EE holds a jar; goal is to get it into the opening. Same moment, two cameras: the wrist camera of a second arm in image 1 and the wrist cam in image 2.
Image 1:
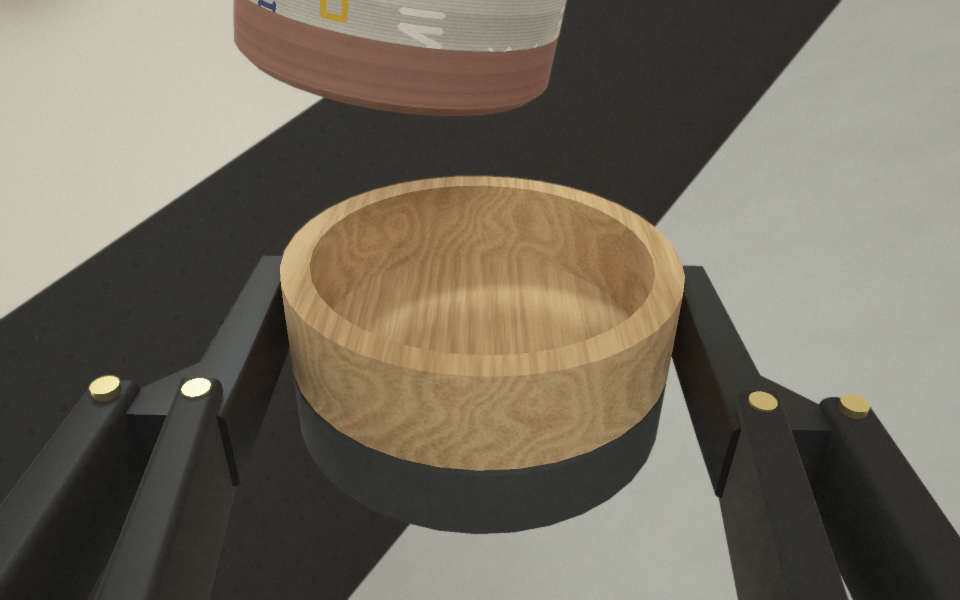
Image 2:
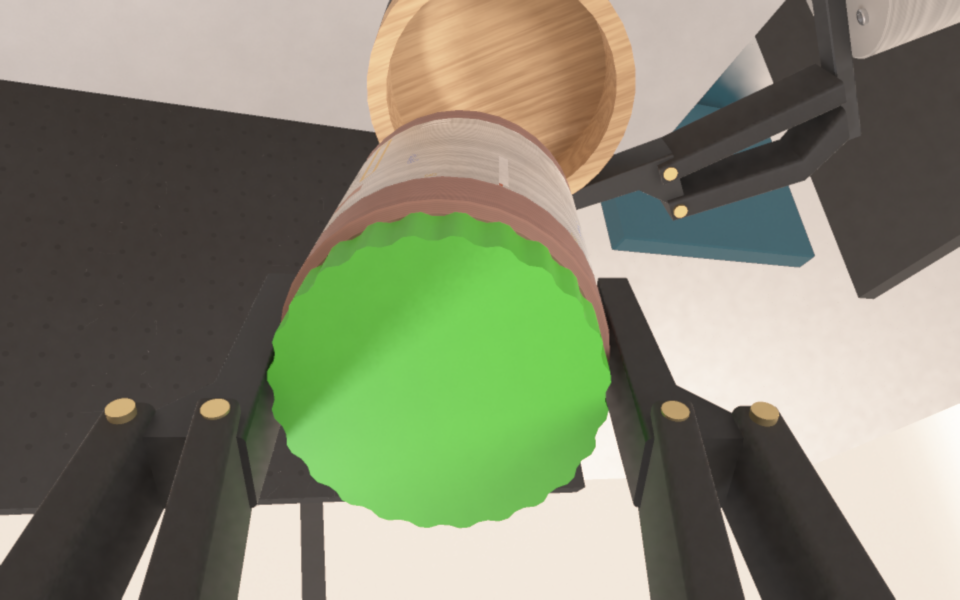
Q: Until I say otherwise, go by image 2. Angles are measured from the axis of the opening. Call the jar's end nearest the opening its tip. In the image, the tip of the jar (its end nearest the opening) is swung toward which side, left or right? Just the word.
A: right
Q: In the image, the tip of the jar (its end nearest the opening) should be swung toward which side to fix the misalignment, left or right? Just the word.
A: left
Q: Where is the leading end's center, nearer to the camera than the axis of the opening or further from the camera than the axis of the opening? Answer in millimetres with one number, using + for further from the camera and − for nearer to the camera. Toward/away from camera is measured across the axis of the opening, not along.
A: +24.5
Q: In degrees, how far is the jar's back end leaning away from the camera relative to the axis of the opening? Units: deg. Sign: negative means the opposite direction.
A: -8
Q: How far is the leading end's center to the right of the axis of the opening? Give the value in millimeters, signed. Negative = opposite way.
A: -14.7
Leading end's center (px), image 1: (395, 62)
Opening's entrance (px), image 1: (482, 254)
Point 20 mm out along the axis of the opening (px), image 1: (484, 164)
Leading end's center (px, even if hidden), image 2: (462, 220)
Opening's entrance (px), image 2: (501, 96)
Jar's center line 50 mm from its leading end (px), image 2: (452, 292)
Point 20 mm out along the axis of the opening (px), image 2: (505, 118)
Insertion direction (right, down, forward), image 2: [-0.03, -0.55, 0.84]
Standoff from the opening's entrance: 33.6 mm
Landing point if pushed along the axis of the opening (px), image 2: (461, 173)
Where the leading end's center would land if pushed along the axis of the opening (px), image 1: (400, 208)
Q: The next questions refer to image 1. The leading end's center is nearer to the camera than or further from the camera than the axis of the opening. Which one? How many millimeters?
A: Further, 22.3 mm
